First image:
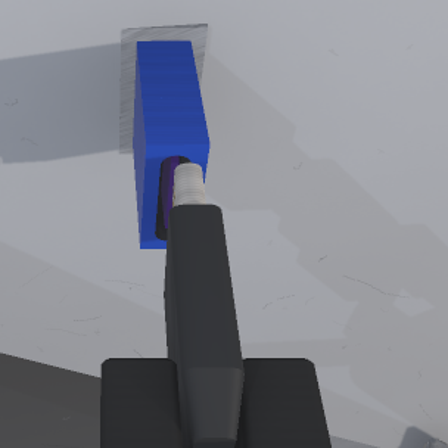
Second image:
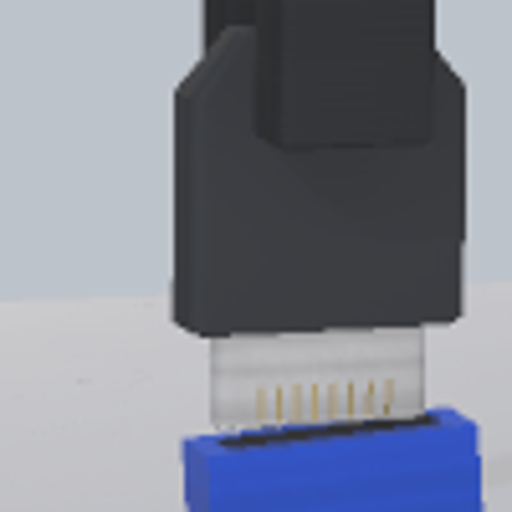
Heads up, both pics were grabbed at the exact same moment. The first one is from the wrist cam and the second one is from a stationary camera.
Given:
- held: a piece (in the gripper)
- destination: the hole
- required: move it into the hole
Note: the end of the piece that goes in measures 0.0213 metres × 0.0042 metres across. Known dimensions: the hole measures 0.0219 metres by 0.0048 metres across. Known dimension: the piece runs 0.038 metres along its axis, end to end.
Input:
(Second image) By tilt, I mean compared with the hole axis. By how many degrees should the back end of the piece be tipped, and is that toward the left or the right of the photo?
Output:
4°, toward the left.

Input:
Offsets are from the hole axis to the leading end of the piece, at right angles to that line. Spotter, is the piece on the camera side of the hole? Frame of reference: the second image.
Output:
No

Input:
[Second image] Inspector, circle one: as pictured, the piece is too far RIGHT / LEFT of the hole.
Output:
Left

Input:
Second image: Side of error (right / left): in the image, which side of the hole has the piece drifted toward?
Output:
Left
